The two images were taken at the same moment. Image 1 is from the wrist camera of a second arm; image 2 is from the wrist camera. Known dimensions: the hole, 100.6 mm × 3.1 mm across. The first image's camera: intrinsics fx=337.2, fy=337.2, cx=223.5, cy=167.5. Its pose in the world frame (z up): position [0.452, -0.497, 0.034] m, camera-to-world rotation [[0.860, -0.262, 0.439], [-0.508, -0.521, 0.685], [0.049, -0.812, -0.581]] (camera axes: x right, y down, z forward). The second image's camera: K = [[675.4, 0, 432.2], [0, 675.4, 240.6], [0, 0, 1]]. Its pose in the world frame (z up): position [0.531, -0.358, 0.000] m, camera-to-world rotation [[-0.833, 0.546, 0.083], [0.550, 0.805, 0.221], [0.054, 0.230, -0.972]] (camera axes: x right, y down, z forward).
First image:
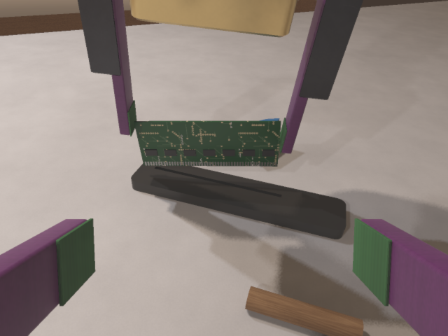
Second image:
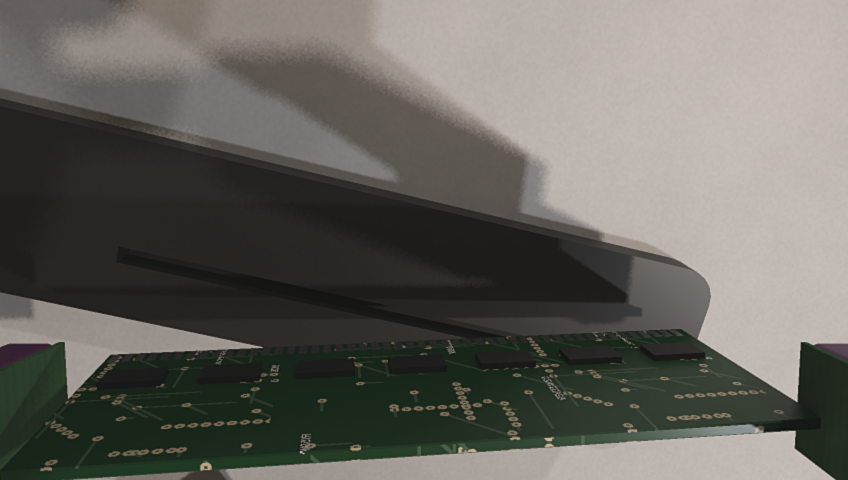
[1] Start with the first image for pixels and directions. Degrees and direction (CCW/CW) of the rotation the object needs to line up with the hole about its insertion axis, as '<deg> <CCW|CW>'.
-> 14 CW
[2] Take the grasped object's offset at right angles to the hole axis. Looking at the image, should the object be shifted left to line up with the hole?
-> No
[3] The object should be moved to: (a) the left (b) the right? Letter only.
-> b
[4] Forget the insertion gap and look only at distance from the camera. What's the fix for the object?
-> Move it toward the camera.
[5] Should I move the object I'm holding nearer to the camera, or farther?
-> I should move it nearer.
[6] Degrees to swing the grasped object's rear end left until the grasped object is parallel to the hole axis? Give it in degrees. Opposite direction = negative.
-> -5
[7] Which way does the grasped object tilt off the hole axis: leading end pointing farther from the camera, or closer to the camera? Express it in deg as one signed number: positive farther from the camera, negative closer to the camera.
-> 2
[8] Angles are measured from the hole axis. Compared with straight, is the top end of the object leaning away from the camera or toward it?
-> Toward
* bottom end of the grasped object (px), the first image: x=209, y=165
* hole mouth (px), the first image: x=215, y=181
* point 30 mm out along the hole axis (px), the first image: x=217, y=147
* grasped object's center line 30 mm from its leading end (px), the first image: x=207, y=130
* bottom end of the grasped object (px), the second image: x=411, y=344
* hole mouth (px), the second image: x=384, y=312
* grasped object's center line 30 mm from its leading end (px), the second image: x=435, y=421
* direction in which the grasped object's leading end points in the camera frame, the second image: [-0.13, -0.18, 0.97]
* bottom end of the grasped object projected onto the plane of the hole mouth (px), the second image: x=409, y=319
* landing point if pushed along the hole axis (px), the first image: x=209, y=179
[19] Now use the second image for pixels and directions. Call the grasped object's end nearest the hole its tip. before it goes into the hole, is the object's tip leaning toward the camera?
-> no
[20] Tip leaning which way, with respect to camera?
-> Away from the camera.
